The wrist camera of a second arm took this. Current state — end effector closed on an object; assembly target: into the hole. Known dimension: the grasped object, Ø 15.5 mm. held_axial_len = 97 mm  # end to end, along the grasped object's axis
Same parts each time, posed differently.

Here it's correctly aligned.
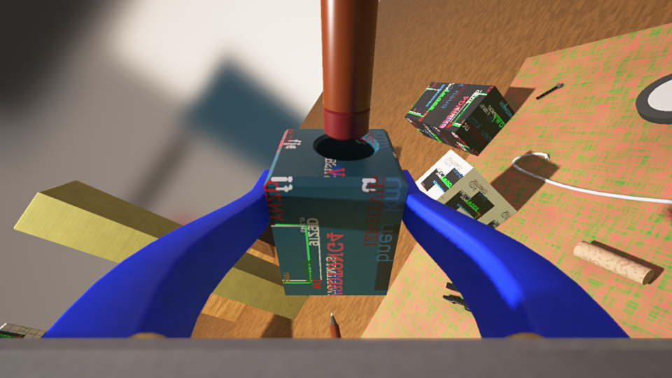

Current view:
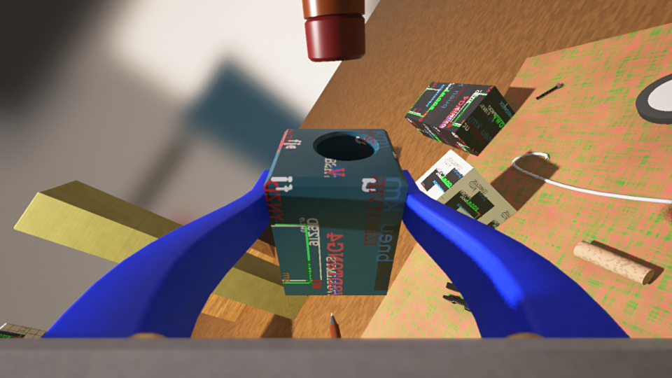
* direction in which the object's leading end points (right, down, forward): [0.07, 0.87, 0.49]
